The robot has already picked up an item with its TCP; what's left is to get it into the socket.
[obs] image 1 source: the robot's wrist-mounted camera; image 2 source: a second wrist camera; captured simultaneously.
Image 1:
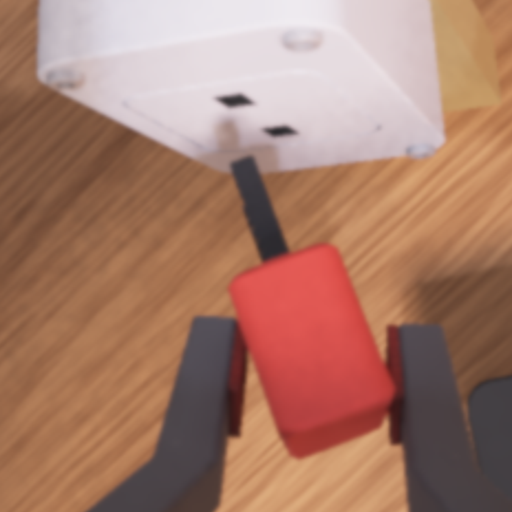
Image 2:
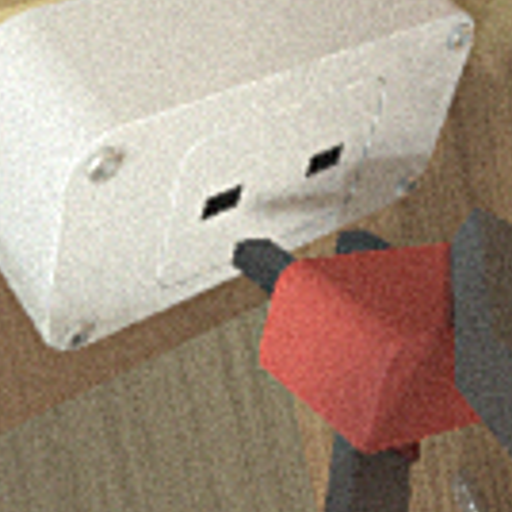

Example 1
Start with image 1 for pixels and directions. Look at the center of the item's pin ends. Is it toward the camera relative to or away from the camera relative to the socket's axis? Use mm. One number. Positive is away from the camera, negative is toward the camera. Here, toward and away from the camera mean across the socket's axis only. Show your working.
Image 1: leading end at (247, 185), socket at (258, 116)
Image 2: leading end at (299, 244), socket at (275, 180)
Let g be the gap along the axis, d the offset away from image 1's camera, and s the offset to the right in image 1
s ≈ -2.4 mm
In image 1 it looks 11.2 mm out along the axis: 0.96 g + 0.27 d = 11.2
In image 2 it looks -3.8 mm across the axis (right is positive): 0.54 d + 0.84 s = -3.8
Solving: g = 12.6 mm, d = -3.3 mm
Answer: -3.3
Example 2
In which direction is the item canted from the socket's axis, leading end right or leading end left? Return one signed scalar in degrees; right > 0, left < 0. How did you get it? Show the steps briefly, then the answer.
Leading end at (247, 185)
30 mm back along its center line: (313, 361)
If it were straight, that would be at (255, 375)
The difference has a component of 57.5 px right
At about 6.45 px/mm, that's 57.5 / 6.45 = 8.9 mm
Its tail end leans asin(8.9 / 30) = 17° that way, so its leading end points left
Answer: -17
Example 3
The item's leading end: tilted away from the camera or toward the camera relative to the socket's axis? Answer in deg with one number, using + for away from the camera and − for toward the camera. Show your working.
If it were straight, the item would be seen about 78° from end-on
It's seen about 72° from end-on
Its tail end leans 78 - 72 = 6° toward the camera, so its leading end points away from the camera
Answer: 6
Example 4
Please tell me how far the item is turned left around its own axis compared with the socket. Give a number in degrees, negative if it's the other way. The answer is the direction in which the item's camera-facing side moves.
-18
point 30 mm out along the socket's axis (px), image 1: (267, 294)
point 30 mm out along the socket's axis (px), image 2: (387, 307)
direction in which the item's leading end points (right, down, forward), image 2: [-0.65, -0.27, 0.71]
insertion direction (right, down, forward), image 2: [-0.62, -0.55, 0.56]
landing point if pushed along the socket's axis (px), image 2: (255, 192)
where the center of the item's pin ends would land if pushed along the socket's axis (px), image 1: (244, 112)
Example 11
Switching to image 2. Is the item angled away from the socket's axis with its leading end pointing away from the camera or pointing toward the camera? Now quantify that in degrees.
away, 15 deg
